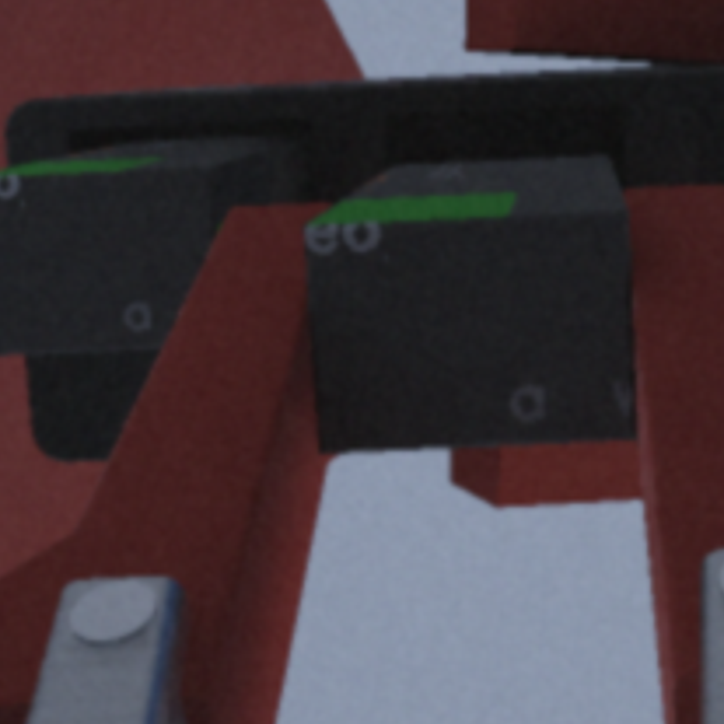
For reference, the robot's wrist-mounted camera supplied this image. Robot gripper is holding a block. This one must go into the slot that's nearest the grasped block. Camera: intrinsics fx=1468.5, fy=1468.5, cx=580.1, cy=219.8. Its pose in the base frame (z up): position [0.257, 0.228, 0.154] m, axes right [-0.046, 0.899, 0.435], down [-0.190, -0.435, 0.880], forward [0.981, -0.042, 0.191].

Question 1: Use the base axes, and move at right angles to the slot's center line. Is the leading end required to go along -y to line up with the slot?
No
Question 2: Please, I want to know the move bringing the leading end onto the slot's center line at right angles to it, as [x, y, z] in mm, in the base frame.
[0.2, 1.0, -2.5]
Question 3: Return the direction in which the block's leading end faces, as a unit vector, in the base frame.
[1.00, 0.00, 0.09]
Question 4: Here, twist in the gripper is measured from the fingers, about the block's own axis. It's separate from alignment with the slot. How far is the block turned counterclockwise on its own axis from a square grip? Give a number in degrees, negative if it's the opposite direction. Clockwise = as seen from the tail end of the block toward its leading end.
0.0
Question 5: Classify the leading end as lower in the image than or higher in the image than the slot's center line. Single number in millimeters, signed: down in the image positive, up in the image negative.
3
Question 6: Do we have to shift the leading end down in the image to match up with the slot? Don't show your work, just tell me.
No
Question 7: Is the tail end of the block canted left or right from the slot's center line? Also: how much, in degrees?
0.0°
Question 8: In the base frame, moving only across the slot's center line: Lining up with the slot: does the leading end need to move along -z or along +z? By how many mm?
2 mm -z
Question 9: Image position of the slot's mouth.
(508, 202)
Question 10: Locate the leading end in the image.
(505, 236)
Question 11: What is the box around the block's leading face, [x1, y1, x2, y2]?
[399, 159, 610, 312]
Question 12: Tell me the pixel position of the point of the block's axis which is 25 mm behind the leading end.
(495, 267)
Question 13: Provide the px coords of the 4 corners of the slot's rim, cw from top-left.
(382, 114), (625, 103), (633, 289), (393, 300)
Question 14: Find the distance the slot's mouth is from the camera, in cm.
18.6 cm
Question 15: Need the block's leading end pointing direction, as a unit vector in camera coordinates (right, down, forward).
[-0.01, -0.11, 0.99]
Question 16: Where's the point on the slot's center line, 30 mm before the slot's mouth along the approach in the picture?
(497, 231)
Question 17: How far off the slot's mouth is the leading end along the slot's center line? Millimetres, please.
Unclear from nearly end-on: about 9 to 29 mm. A side view would help.
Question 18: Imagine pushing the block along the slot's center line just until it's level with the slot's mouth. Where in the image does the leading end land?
(510, 223)
